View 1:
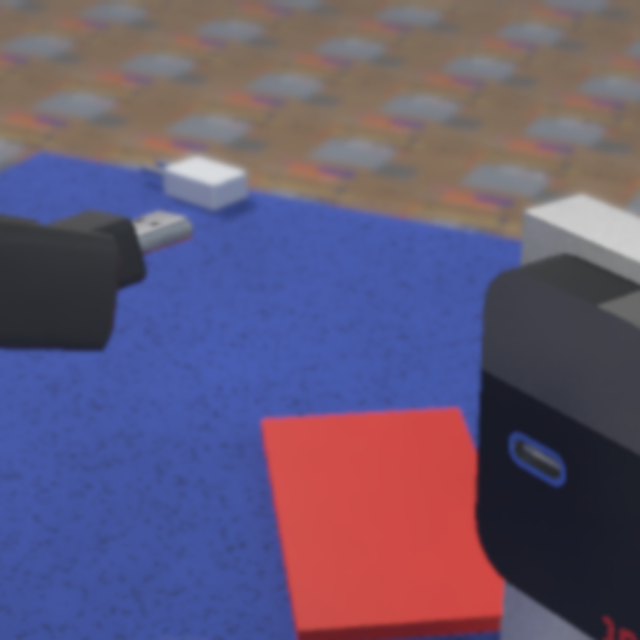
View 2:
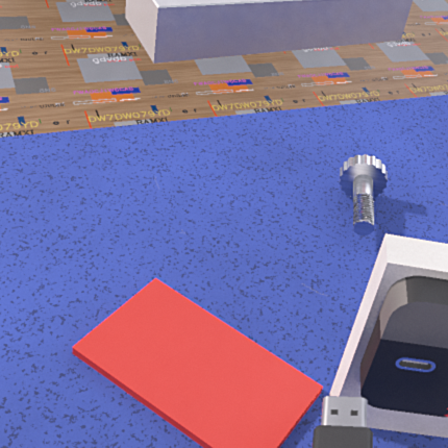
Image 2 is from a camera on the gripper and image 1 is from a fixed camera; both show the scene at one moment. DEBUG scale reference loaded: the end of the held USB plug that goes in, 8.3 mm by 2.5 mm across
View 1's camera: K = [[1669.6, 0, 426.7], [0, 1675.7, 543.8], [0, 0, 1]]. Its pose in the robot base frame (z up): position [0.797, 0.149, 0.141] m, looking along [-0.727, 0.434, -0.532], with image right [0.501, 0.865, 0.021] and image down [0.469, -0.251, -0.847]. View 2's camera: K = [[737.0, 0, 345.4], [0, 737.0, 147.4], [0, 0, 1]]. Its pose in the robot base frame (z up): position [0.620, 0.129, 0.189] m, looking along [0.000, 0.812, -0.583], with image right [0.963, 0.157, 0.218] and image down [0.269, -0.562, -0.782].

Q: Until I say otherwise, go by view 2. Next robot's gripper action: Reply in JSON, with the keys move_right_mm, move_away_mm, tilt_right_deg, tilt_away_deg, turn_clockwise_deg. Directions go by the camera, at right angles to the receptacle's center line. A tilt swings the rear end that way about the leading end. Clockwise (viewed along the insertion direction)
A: {"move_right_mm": 15.4, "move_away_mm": 35.8, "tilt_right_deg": 3, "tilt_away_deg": -5, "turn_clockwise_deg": 12}
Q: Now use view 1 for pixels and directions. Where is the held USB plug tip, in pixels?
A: (176, 224)
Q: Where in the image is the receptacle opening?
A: (537, 459)
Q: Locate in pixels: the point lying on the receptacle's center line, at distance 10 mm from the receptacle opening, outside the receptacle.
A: (474, 484)
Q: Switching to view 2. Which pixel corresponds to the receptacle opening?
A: (415, 364)
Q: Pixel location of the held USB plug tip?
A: (345, 399)
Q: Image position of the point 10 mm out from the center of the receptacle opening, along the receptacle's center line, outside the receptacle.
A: (418, 399)
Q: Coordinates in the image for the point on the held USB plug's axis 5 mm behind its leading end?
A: (343, 424)
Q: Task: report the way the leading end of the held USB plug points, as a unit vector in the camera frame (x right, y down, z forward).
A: [0.05, -0.66, 0.75]
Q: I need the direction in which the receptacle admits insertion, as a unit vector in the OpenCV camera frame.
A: [0.00, -0.60, 0.80]
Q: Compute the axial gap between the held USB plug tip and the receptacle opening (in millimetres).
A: 33.8 mm
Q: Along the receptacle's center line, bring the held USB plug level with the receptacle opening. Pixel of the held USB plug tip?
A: (345, 267)
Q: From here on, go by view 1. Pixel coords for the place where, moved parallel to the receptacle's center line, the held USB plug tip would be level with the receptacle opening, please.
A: (412, 163)
